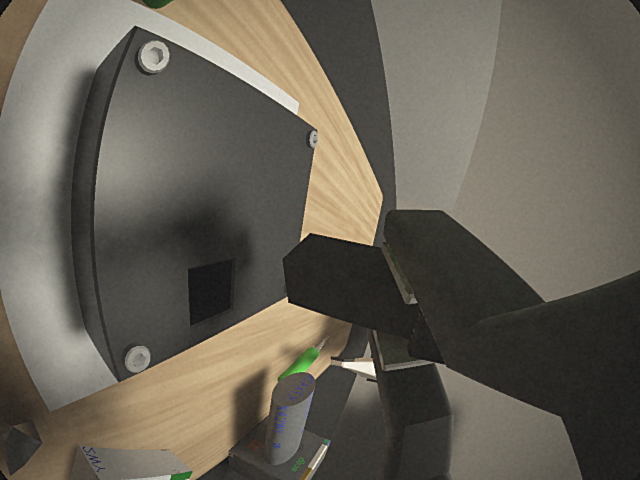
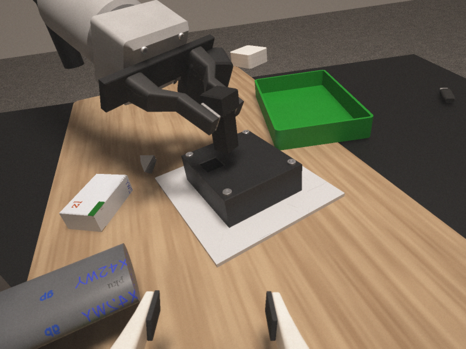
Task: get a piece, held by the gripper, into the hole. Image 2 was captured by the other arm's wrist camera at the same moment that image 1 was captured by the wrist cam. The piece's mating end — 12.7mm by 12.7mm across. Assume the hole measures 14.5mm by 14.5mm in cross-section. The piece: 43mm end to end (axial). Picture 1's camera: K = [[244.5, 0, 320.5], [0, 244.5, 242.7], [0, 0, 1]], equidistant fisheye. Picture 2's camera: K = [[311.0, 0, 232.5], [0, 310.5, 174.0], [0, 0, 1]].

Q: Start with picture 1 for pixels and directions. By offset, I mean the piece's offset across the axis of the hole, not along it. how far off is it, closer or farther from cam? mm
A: farther, 6.8 mm

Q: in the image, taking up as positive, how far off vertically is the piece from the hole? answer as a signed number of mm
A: +13.3 mm

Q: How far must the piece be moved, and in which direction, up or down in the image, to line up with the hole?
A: 13.3 mm down

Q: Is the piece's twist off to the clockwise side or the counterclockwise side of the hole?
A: counterclockwise
